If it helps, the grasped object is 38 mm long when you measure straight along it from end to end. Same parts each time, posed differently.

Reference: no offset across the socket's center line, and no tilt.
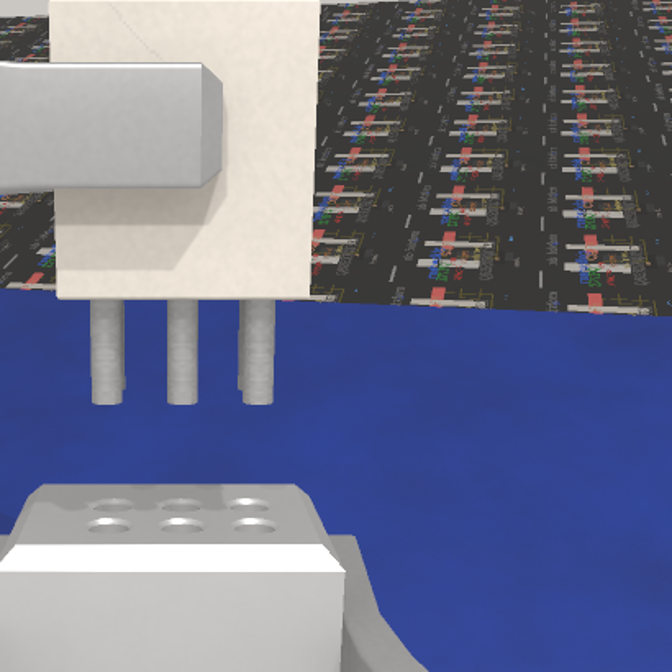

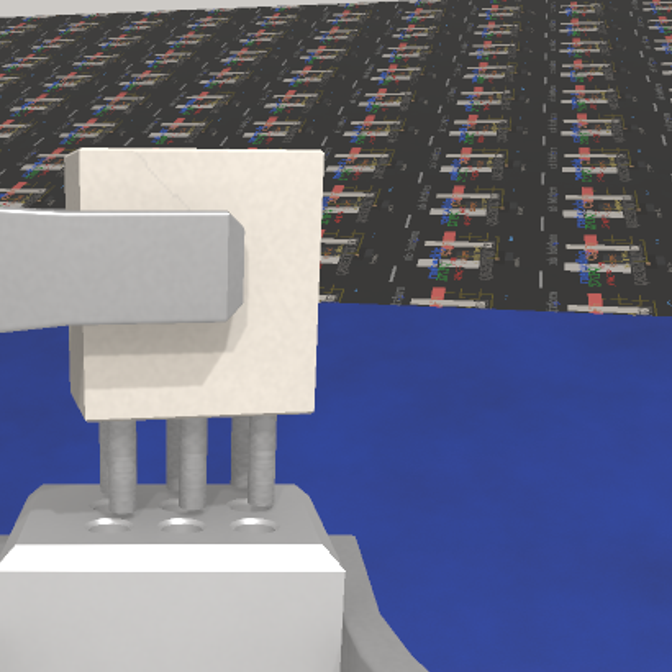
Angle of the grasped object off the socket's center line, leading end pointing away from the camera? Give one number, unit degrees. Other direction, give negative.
0

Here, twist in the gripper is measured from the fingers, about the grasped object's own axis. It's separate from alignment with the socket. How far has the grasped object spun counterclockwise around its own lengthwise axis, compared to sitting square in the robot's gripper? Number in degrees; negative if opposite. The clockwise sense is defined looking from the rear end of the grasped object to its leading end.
0

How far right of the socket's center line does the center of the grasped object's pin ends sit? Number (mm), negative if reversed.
0.5

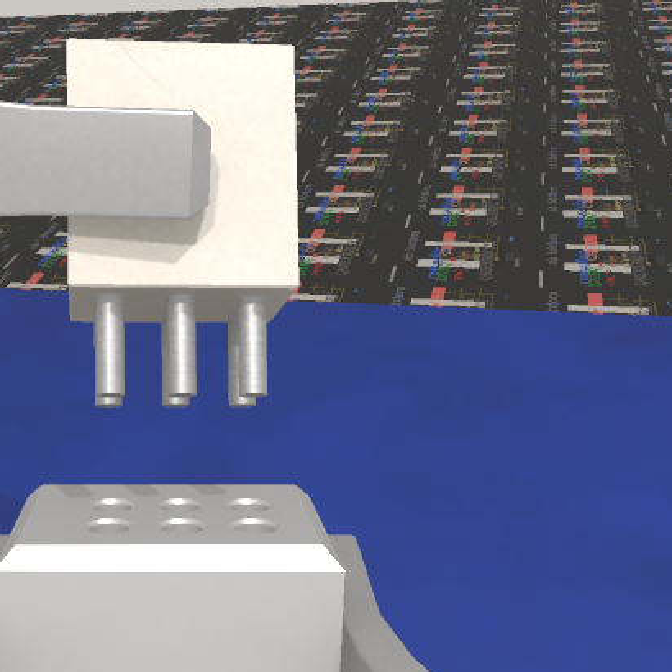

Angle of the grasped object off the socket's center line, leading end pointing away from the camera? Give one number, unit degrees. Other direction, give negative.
-19

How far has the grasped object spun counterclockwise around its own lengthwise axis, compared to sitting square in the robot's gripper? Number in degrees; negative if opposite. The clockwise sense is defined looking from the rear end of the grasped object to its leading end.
5

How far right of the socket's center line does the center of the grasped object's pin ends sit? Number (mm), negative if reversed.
-0.3

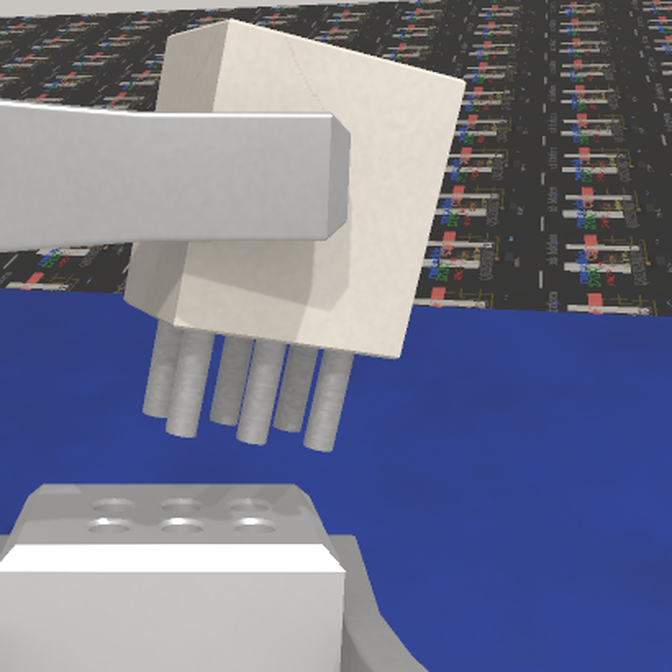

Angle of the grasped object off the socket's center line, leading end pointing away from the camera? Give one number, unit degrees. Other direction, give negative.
0

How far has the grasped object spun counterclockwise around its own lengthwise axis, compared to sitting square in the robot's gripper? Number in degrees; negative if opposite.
18

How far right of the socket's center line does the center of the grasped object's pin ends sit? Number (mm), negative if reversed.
6.0

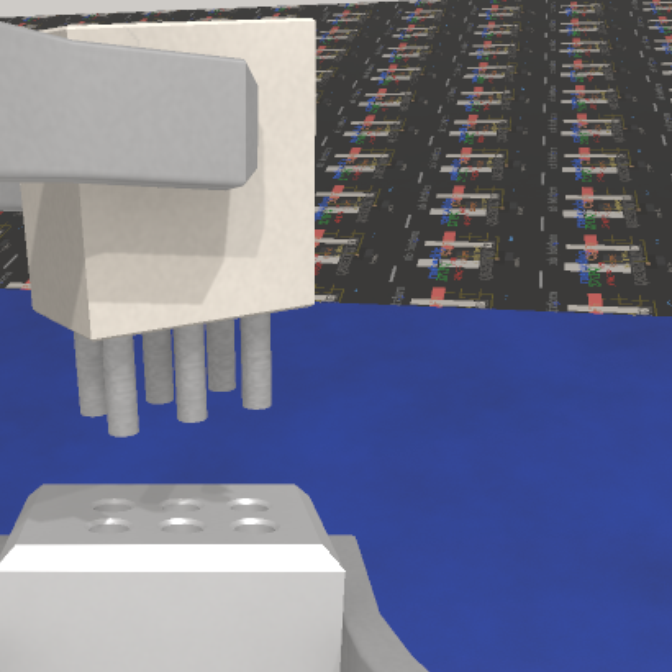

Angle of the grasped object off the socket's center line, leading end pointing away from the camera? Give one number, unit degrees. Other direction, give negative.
6

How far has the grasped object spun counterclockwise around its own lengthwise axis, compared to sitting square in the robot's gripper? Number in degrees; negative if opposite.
-1

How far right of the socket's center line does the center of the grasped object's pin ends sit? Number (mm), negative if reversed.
-0.7

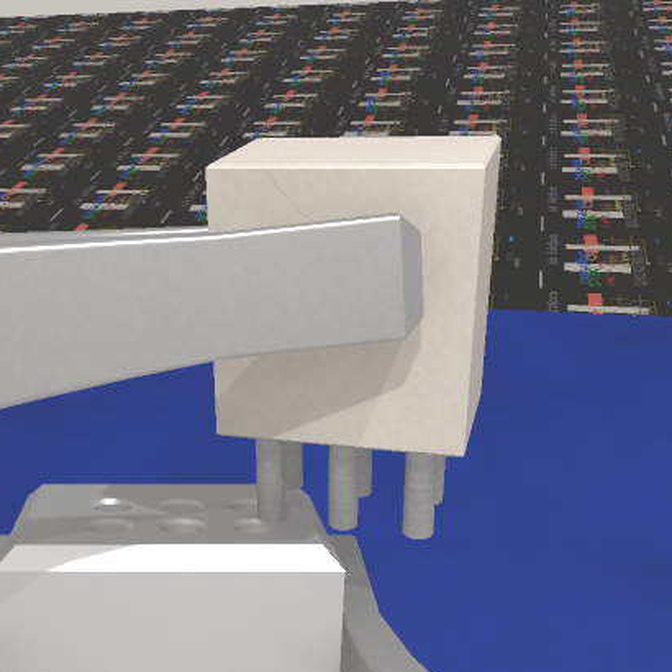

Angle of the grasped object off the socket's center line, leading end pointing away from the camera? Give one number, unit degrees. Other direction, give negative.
11

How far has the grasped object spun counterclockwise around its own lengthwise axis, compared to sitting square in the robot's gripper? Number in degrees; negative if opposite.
-21

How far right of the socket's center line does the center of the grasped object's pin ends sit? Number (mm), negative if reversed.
18.9

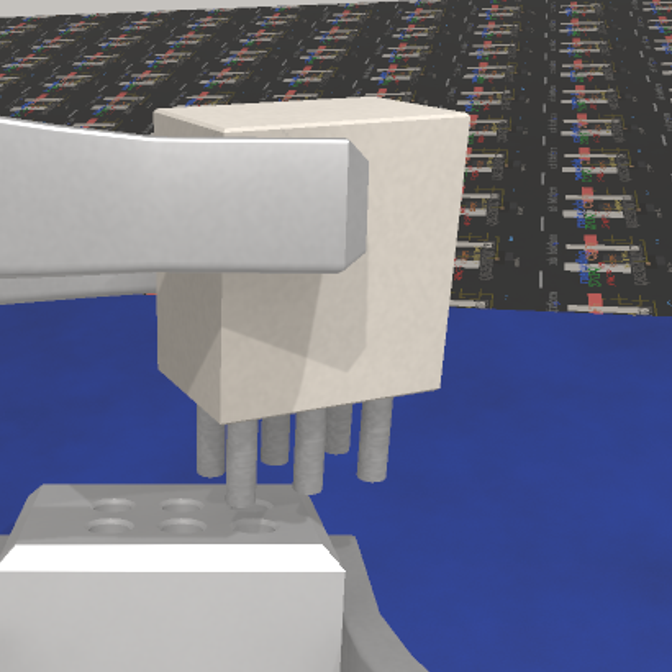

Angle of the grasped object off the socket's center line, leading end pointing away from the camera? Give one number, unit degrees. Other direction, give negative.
11

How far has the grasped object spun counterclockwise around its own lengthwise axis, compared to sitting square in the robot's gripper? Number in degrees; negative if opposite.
21

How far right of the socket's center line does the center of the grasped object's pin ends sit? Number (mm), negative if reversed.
12.2

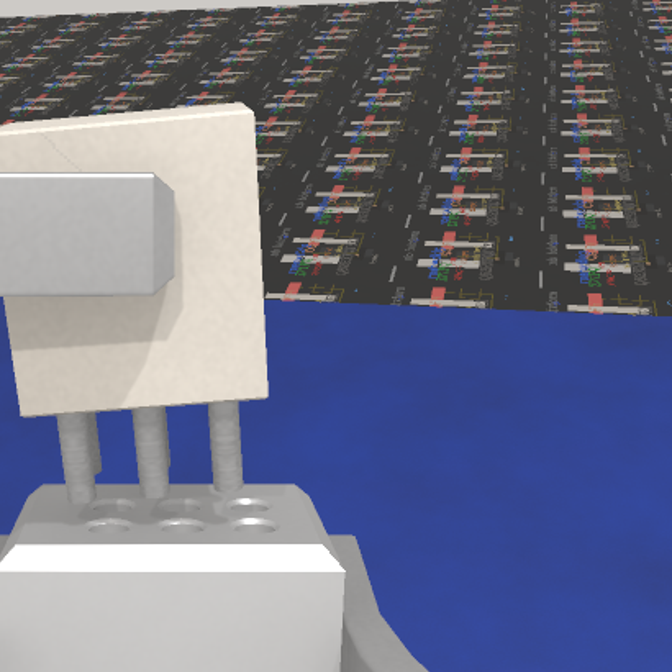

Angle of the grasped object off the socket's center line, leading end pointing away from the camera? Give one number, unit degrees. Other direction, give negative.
7

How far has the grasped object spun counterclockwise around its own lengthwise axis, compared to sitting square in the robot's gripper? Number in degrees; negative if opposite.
-5

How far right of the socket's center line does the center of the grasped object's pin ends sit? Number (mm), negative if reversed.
-2.9
